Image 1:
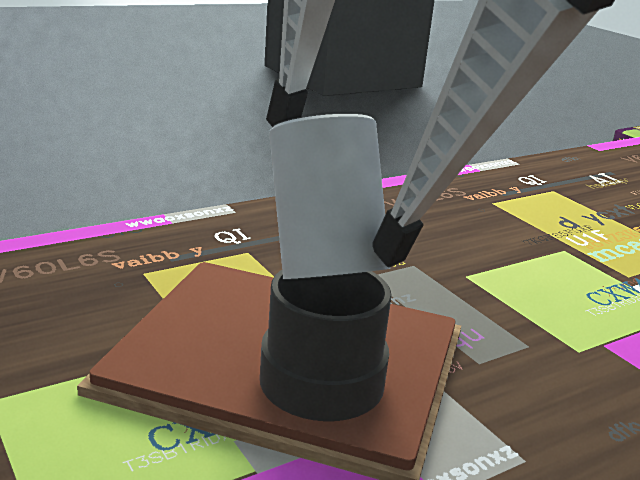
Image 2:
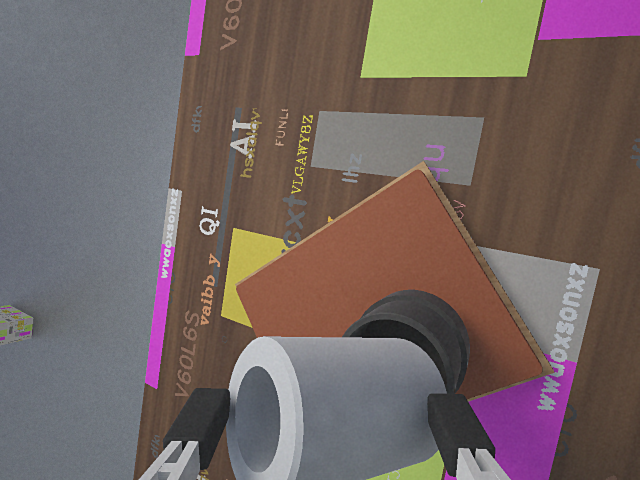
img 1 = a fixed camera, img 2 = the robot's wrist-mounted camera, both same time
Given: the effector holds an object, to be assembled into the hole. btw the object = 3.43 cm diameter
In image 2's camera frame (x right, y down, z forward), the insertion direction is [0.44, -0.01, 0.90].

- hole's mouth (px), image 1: [331, 287]
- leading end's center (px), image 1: [336, 273]
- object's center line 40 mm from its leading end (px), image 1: [324, 148]
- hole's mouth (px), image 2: [390, 373]
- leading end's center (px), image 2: [398, 397]
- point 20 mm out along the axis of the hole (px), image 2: [370, 399]
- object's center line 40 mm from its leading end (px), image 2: [285, 412]
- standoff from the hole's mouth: 9 mm
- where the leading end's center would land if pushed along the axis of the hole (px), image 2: [405, 386]
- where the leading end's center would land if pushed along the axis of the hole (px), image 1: [334, 296]
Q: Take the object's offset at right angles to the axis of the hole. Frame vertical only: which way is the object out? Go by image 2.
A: Toward the bottom
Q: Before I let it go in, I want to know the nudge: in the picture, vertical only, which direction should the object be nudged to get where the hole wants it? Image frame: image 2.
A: Up
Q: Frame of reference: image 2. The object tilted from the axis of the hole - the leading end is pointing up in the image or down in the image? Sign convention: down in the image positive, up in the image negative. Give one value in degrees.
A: 11
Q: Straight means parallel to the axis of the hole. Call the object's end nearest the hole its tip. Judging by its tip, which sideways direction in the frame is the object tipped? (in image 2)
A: Right
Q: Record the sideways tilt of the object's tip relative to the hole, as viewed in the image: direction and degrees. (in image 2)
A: Right, 27°
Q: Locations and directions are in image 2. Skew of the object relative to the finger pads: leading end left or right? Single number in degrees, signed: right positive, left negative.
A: 51
